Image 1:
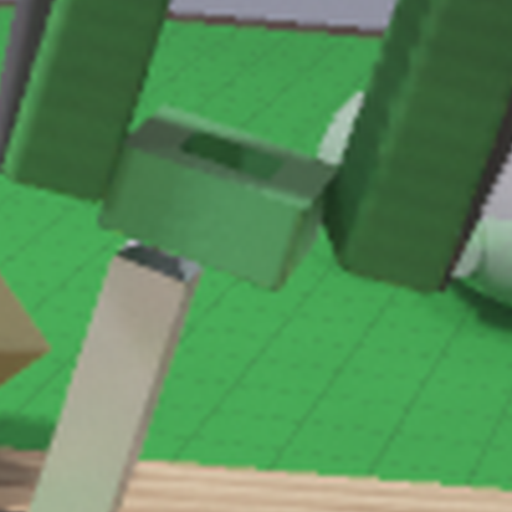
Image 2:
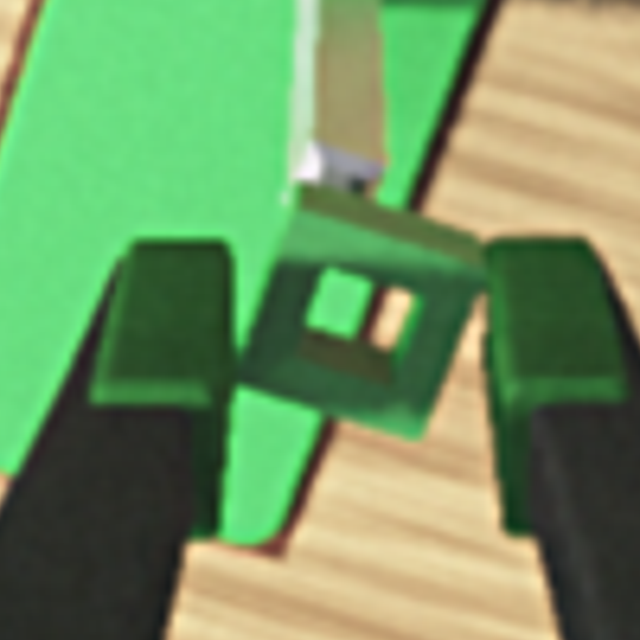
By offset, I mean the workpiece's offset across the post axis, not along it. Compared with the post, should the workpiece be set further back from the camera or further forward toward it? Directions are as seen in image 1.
Further back

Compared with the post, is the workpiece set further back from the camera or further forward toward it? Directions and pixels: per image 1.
Further forward

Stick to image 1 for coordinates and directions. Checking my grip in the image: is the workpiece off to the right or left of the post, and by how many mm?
Right, 2.9 mm

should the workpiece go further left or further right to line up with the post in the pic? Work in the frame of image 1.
further left

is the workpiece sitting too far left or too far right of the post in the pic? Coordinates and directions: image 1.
too far right
